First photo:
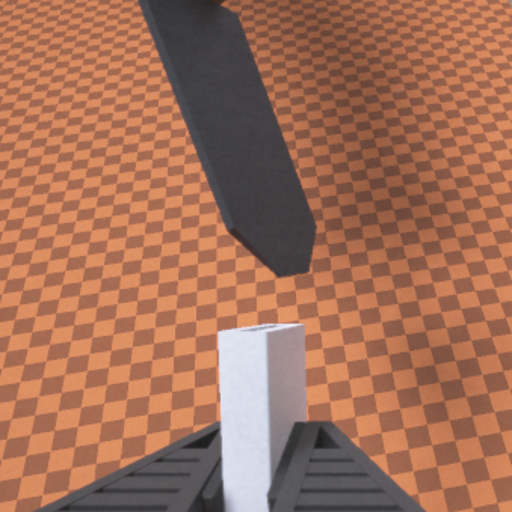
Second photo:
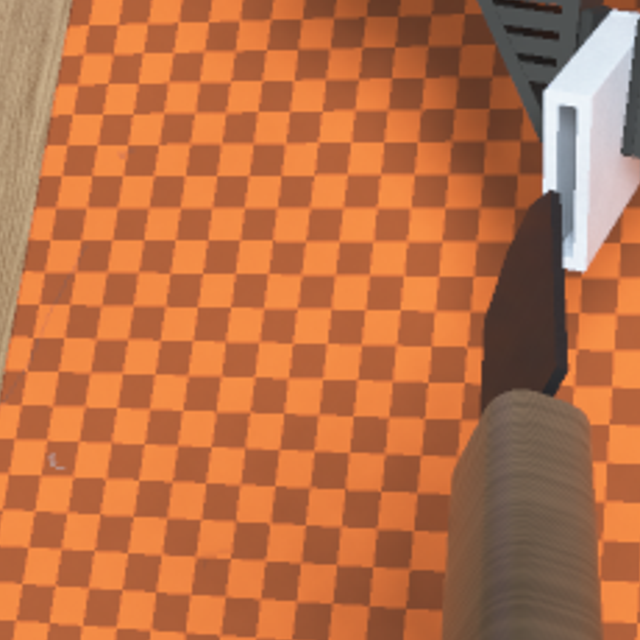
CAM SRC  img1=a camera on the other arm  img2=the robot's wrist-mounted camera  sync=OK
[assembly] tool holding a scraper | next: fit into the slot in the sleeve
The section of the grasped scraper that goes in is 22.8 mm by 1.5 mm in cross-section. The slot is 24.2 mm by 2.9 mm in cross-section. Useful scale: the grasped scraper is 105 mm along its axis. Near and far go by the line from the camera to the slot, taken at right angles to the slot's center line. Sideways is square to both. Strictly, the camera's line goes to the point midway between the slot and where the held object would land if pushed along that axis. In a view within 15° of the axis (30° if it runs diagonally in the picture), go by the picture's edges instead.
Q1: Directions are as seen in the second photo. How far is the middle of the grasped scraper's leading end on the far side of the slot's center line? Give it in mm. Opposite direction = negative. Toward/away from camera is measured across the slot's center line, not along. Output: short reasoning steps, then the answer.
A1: The second photo: tip at [521, 228], slot at [565, 183]
The first photo: tip at [294, 275], slot at [268, 327]
Let g be the gap along the axis, d the offset away from the second photo's camera, and s the offset to the right in the second photo
s ≈ -1.4 mm
In the second photo it looks 8.7 mm out along the axis: 0.54 g + 0.84 d + 0.01 s = 8.7
In the first photo it looks 8.5 mm out along the axis: 1.0 g + 0.03 d + 0.03 s = 8.5
Solving: g = 8.4 mm, d = 5.0 mm
Final answer: 5.0
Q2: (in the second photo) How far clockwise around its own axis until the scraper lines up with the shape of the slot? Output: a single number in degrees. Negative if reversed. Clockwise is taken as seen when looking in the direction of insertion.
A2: -24
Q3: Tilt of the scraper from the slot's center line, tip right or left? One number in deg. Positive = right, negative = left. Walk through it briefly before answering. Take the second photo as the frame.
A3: Tip at [521, 228]
50 mm back along its center line: [520, 461]
If it were straight, that would be at [368, 439]
The difference has a component of 135.3 px right
At about 8.98 px/mm, that's 135.3 / 8.98 = 15.1 mm
Its rear end leans asin(15.1 / 50) = 18° that way, so its tip points left
Final answer: -18
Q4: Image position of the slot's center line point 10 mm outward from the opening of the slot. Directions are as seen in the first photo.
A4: [266, 264]
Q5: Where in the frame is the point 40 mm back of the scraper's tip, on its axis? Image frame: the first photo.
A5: [203, 36]
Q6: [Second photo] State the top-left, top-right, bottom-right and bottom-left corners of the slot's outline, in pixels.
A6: [557, 104], [577, 107], [573, 258], [555, 254]
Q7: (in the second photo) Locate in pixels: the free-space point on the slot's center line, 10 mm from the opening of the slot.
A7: [542, 216]
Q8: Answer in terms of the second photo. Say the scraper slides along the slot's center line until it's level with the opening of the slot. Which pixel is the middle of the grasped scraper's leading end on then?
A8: [541, 201]
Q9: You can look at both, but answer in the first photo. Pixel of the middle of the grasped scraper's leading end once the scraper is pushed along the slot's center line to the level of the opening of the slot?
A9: [295, 326]
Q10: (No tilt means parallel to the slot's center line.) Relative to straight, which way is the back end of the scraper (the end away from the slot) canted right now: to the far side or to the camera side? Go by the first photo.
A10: Far side
